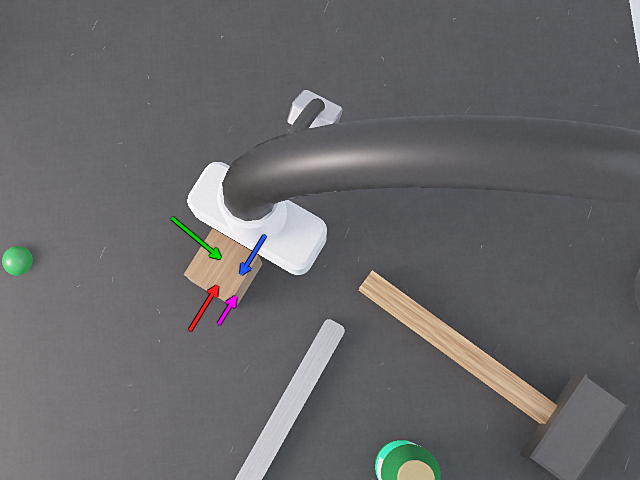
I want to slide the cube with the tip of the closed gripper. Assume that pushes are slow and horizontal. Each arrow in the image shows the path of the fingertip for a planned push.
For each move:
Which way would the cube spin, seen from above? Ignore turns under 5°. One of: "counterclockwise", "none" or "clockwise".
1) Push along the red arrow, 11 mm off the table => none
